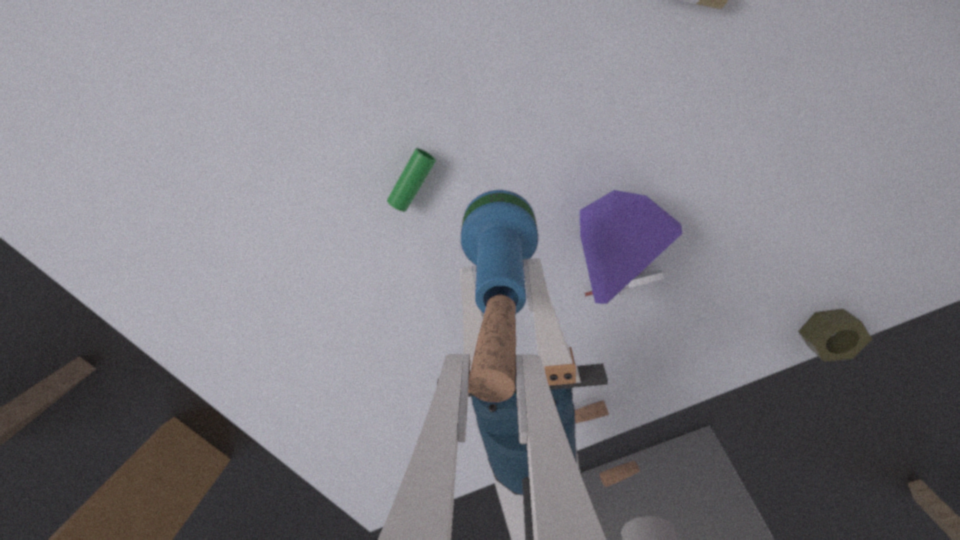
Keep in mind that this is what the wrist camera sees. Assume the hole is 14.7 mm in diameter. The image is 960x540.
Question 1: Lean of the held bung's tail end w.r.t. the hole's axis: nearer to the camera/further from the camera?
Nearer
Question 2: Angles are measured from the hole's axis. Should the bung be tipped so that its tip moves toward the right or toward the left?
Its tip should move toward the left.
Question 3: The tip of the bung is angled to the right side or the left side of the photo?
It is angled to the right side.
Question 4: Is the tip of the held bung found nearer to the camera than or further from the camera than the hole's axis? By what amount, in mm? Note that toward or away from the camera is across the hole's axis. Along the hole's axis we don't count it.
Further, 2.5 mm
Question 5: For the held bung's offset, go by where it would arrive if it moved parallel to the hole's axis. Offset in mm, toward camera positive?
-2.5 mm
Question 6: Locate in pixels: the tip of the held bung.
(501, 306)
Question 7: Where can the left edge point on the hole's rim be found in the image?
(482, 299)
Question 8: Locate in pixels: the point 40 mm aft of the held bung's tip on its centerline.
(491, 382)
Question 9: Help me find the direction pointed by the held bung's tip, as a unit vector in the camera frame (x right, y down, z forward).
[0.12, -0.54, 0.83]
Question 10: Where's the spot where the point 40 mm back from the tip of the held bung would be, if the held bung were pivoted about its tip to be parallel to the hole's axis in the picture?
(503, 386)
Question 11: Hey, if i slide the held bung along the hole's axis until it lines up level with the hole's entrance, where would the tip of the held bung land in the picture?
(501, 304)
